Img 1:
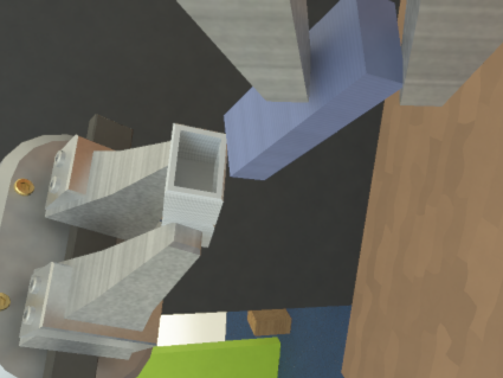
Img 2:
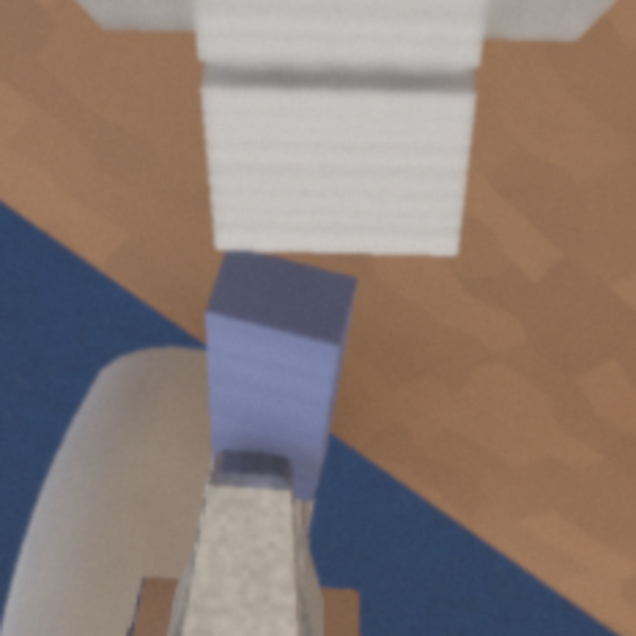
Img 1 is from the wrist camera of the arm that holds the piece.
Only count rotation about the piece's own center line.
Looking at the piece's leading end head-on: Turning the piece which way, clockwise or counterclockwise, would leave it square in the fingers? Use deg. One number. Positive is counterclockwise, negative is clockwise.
10.9
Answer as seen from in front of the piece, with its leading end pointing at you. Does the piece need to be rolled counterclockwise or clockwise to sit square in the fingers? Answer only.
counterclockwise
